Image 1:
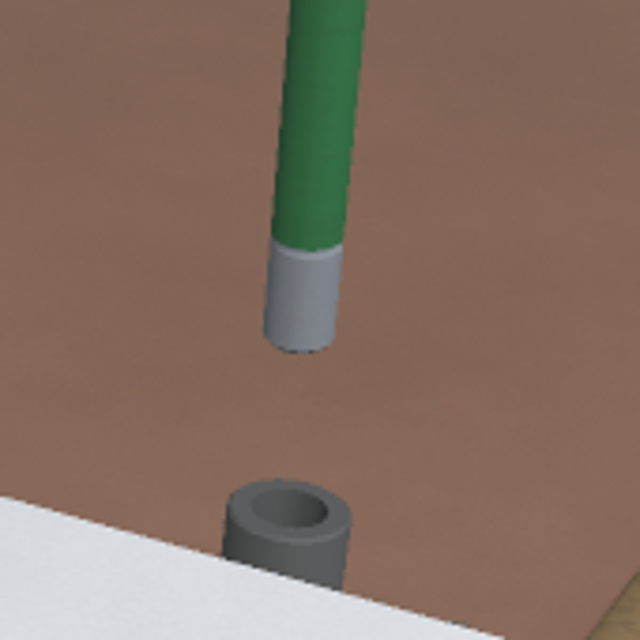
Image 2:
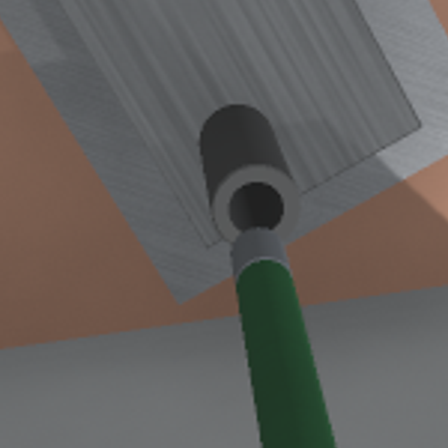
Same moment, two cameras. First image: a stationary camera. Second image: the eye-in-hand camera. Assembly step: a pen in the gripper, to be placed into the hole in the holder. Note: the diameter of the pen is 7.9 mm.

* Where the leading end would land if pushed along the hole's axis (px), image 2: [247, 211]
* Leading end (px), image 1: [297, 340]
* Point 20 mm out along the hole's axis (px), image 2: [266, 245]
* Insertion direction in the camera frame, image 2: [0.00, -0.34, 0.94]
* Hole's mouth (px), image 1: [289, 508]
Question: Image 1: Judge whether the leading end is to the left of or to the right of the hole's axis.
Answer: Left
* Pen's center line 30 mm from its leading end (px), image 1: [320, 91]
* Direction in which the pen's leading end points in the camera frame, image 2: [0.00, -0.41, 0.91]
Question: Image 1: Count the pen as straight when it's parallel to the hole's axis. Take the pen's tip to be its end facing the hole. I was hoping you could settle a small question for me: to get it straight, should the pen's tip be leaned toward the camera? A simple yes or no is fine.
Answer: Yes
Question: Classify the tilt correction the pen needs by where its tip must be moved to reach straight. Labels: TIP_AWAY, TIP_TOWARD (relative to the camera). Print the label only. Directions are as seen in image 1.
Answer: TIP_TOWARD
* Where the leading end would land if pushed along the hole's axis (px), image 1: [276, 506]
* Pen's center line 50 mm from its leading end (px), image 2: [291, 413]
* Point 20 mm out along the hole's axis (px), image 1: [310, 349]
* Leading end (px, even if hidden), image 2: [257, 250]
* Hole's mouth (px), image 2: [256, 208]
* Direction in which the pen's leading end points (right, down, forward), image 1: [-0.06, 0.81, 0.59]
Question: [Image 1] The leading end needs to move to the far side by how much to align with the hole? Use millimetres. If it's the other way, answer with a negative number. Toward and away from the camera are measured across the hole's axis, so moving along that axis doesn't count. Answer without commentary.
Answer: -0.1
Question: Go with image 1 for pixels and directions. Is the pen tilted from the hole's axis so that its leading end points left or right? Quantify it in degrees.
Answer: Right, 2°
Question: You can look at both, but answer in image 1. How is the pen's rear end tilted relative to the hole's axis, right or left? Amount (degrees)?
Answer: Left, 2°
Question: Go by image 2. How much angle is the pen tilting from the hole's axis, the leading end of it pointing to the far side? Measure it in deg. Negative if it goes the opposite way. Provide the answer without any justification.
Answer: -4
